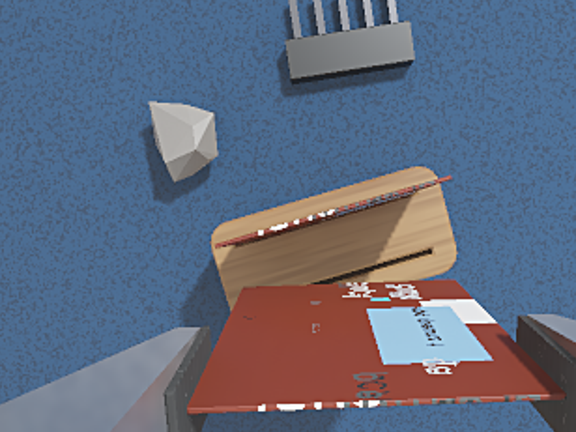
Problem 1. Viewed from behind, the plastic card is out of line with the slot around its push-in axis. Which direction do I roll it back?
Counterclockwise

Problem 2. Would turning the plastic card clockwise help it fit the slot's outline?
No.

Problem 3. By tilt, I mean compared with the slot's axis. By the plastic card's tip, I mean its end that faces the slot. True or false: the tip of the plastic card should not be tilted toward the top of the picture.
True

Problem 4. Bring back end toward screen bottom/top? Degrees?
Toward screen top, 7.3°

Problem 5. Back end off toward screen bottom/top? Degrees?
Toward screen bottom, 7.3°
